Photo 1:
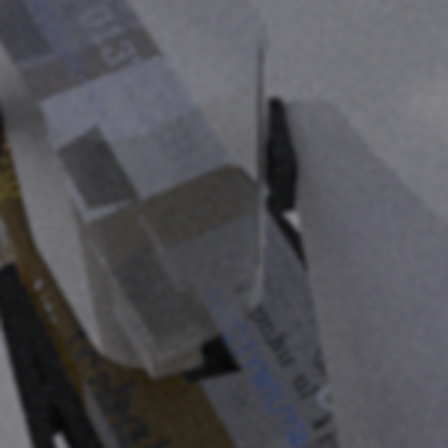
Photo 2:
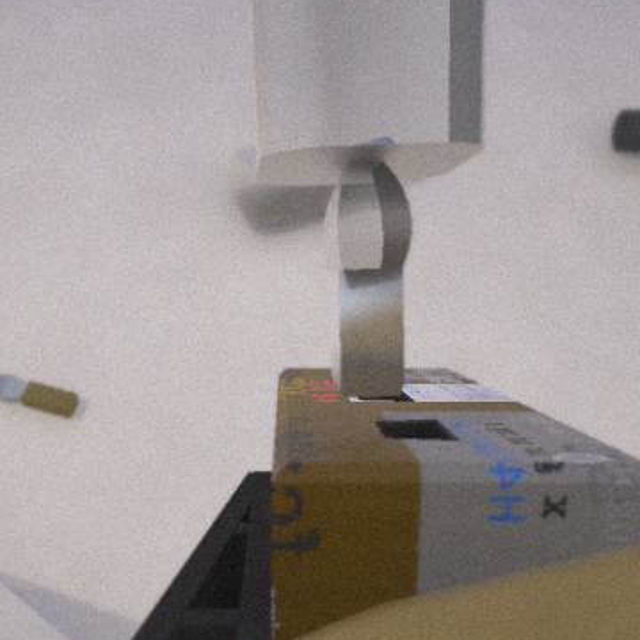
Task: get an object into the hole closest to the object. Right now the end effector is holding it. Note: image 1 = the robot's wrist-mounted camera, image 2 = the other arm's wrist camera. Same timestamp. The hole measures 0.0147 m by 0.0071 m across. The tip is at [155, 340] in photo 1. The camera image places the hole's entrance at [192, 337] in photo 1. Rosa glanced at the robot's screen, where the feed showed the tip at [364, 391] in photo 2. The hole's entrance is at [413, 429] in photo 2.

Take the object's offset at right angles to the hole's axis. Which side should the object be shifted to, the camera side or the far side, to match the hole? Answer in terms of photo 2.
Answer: The far side, 1 mm.
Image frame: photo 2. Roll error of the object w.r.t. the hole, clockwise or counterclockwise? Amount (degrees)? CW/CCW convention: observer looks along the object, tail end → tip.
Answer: Counterclockwise, 2°
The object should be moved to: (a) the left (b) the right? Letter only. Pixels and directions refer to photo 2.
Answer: b
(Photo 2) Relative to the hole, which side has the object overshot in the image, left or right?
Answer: Left
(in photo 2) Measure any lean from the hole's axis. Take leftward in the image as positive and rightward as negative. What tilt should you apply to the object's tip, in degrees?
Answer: 2°
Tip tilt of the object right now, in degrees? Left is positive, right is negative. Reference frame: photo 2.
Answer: -2°
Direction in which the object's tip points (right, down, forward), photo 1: [0.07, 0.59, 0.80]
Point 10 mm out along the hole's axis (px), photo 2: [417, 337]
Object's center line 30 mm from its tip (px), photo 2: [360, 90]
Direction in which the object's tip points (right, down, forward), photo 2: [0.04, 0.96, 0.28]
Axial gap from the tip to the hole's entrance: 4 mm
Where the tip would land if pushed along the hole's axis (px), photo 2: [363, 429]
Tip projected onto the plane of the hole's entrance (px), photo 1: [156, 354]
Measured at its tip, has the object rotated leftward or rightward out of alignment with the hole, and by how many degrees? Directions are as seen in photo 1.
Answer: Rightward, 2°
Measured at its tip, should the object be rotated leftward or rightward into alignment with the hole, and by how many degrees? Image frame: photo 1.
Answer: Leftward, 2°
